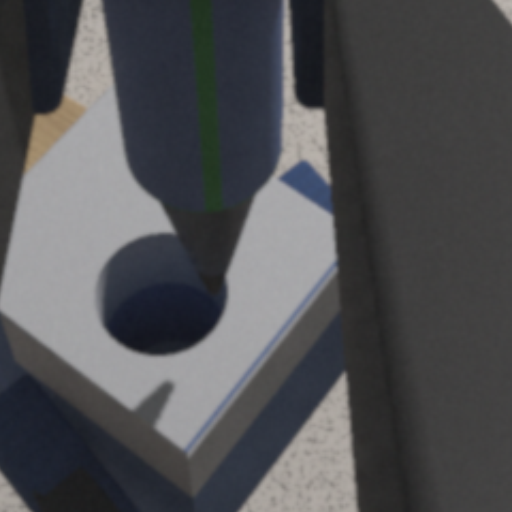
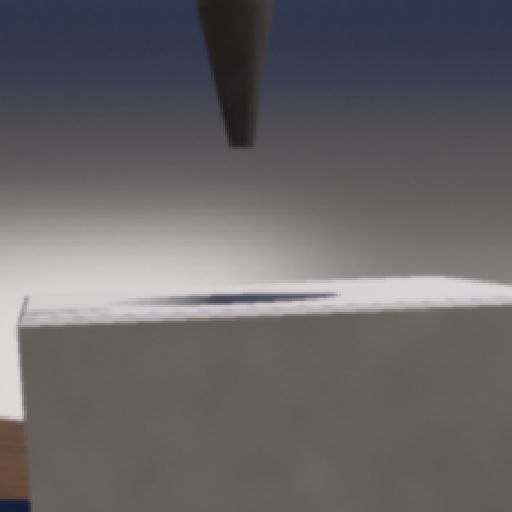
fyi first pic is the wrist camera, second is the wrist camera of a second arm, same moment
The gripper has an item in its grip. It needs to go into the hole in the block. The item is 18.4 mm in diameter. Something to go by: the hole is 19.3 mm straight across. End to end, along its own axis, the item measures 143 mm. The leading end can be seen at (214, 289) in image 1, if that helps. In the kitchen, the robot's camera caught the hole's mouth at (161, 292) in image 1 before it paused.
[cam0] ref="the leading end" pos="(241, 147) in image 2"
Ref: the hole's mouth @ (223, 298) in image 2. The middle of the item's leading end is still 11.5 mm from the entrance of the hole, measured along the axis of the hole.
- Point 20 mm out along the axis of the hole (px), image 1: (152, 228)
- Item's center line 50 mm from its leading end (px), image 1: (200, 94)
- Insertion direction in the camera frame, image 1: [-0.01, 0.59, 0.80]
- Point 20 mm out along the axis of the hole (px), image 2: (209, 43)
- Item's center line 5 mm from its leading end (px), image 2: (238, 78)
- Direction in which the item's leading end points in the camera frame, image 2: [0.03, 0.98, 0.22]
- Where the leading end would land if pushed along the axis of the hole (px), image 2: (249, 303)
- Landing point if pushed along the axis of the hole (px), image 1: (216, 324)
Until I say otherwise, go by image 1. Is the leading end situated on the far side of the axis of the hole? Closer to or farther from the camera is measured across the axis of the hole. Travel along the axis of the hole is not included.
No
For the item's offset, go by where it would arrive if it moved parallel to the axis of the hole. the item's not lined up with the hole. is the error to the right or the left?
to the right
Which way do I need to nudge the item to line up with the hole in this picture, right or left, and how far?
Left, 7 mm
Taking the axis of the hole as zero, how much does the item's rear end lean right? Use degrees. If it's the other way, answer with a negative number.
0.0
